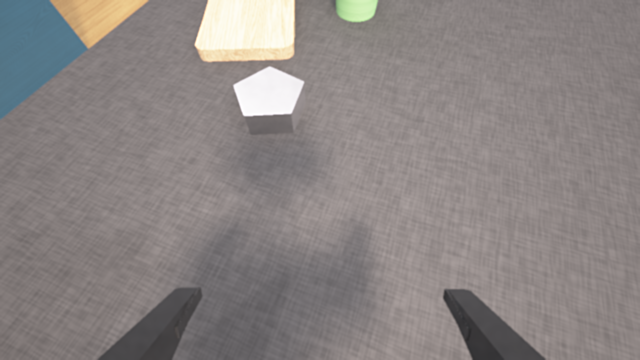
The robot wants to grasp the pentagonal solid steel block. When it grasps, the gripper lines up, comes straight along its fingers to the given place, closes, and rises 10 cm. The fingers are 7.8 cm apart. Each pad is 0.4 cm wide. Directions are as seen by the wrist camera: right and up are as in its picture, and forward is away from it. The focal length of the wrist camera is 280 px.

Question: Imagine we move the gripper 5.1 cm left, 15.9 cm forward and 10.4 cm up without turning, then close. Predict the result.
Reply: It's held firmly, and lifts cleanly.

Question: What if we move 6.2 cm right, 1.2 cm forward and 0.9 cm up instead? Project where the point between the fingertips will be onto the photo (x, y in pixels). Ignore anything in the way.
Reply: [492, 255]

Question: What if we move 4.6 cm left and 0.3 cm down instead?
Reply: [180, 300]
